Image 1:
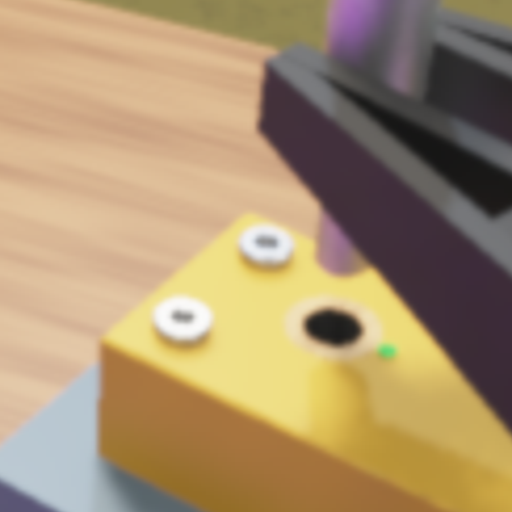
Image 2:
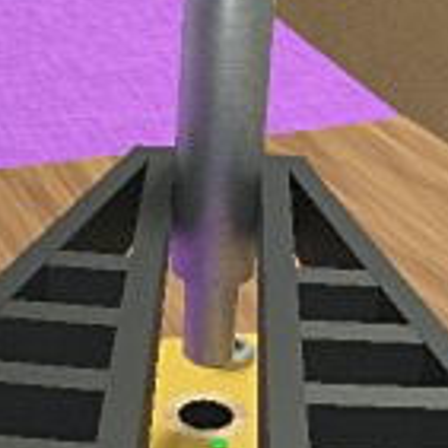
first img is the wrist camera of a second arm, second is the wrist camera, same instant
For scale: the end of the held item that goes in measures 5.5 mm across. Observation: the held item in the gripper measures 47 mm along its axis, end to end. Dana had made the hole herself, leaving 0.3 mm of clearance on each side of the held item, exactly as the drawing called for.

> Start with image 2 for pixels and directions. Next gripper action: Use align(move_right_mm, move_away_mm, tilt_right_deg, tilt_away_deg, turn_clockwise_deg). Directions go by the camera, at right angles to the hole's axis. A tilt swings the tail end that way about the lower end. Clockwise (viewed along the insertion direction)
align(0.1, -0.1, 0, 0, 0)

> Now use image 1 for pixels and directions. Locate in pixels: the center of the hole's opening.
(333, 327)

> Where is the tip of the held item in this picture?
(341, 266)

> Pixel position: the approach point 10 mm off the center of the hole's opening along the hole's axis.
(347, 241)

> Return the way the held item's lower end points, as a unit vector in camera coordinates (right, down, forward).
[-0.04, 0.71, 0.70]

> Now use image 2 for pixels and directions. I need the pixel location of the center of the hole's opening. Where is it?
(206, 415)

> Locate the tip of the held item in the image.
(207, 358)

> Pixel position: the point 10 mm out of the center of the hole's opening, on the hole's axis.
(210, 336)

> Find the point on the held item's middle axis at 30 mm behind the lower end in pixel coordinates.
(223, 94)

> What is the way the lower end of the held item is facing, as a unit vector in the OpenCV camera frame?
[-0.10, 0.96, 0.25]

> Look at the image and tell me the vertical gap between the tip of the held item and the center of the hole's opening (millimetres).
7.2 mm

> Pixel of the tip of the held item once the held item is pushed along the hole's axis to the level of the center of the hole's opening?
(204, 414)

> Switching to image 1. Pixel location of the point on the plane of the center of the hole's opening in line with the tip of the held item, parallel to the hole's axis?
(331, 327)
